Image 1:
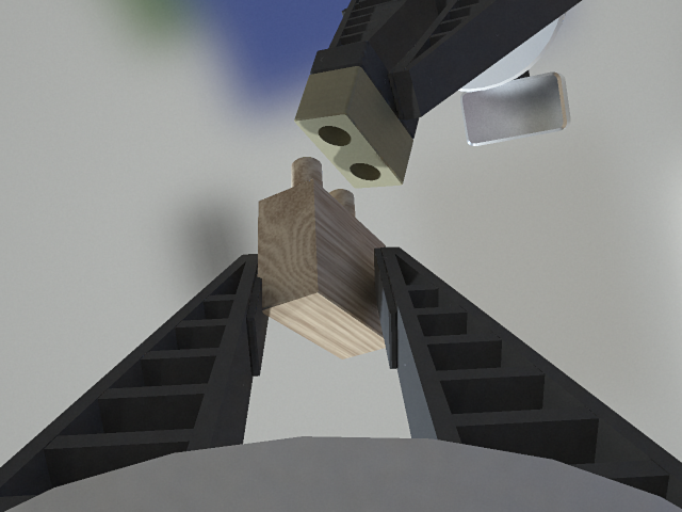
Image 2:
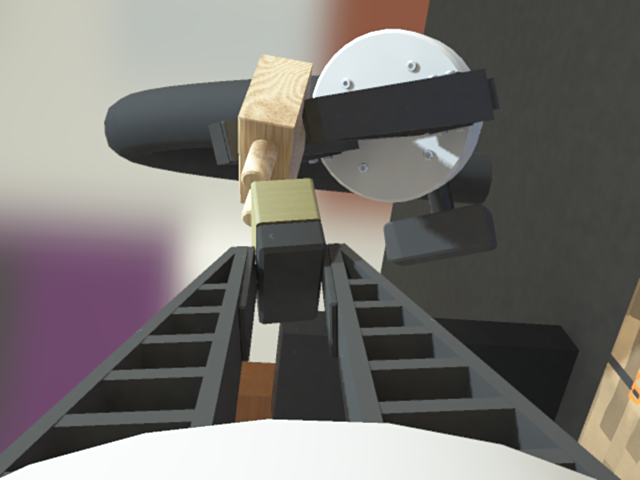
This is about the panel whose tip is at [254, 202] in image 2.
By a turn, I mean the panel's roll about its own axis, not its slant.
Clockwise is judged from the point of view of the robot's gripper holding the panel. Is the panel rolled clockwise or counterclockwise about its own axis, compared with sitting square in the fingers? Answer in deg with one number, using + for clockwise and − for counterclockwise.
-30

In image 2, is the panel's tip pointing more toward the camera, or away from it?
Toward

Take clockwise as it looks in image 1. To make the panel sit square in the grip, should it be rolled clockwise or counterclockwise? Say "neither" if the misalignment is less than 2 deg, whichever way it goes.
Clockwise

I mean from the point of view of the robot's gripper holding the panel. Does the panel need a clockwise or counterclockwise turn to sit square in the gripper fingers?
Clockwise
